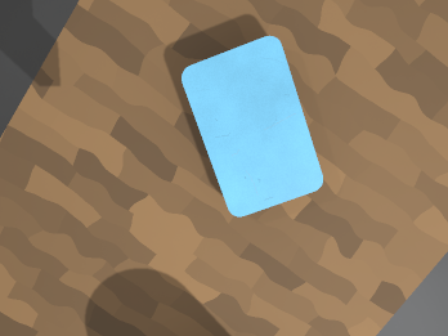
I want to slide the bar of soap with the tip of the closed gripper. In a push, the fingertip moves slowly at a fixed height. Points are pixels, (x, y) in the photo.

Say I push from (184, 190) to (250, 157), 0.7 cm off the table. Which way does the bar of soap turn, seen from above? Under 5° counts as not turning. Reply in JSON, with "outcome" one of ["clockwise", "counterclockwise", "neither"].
{"outcome": "counterclockwise"}
